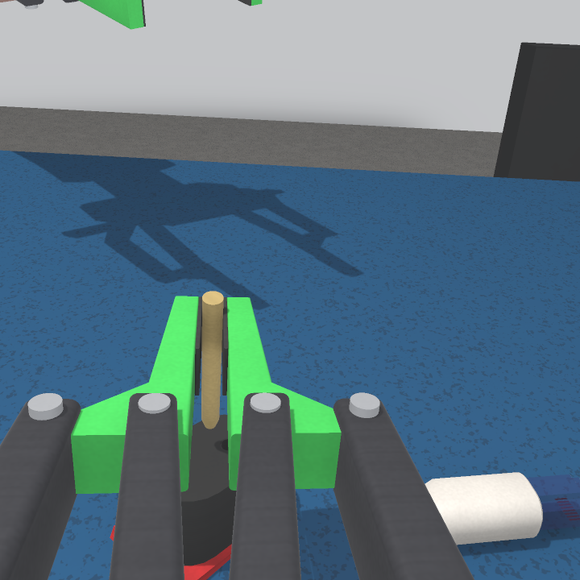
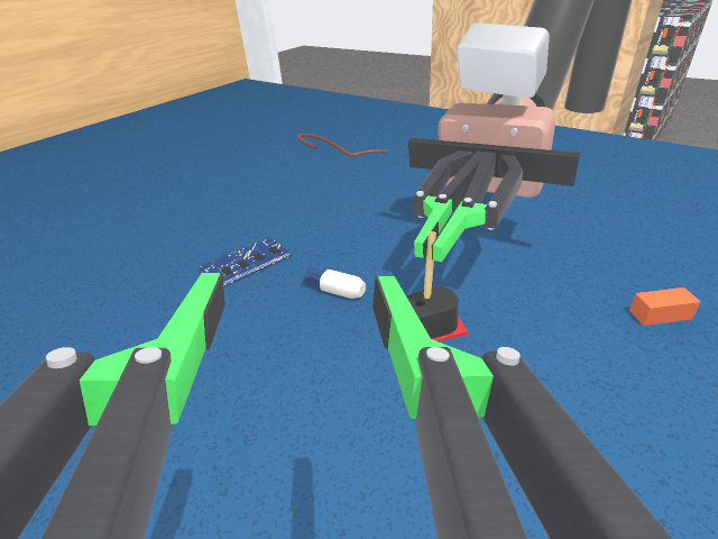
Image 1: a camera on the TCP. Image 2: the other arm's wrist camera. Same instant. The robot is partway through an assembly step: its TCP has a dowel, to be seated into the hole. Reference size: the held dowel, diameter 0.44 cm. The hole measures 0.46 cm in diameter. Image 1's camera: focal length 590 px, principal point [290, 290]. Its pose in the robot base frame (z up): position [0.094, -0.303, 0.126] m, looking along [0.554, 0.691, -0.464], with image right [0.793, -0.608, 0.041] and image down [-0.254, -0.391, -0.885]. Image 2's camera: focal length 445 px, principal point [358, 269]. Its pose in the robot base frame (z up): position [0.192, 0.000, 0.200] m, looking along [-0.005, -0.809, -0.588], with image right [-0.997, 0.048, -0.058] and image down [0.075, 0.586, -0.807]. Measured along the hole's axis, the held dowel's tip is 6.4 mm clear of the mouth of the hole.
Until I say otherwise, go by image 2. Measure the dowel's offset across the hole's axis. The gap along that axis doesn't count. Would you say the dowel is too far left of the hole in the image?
No
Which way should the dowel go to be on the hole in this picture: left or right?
left
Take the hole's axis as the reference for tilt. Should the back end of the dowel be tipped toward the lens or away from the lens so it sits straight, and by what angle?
Toward the lens, 13°
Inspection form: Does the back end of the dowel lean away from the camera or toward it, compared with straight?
The back end leans 13° away from the camera.
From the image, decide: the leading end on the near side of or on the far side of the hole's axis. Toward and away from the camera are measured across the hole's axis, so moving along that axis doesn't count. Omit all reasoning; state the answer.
Near side
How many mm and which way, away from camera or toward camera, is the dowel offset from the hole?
2 mm toward the camera.
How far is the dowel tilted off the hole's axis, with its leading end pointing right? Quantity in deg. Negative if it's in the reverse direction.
-7
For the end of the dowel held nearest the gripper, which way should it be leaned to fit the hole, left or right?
left
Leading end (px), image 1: [210, 424]
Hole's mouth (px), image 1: [229, 444]
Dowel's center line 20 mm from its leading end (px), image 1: [211, 368]
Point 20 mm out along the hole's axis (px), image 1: [234, 377]
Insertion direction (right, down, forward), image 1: [-0.09, 0.91, 0.41]
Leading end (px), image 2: [427, 297]
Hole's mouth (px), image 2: [419, 303]
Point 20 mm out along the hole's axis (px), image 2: [417, 278]
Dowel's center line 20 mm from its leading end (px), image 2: [429, 267]
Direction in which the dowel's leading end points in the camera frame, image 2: [-0.01, 0.91, 0.42]
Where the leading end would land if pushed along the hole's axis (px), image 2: [427, 305]
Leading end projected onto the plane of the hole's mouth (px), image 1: [209, 444]
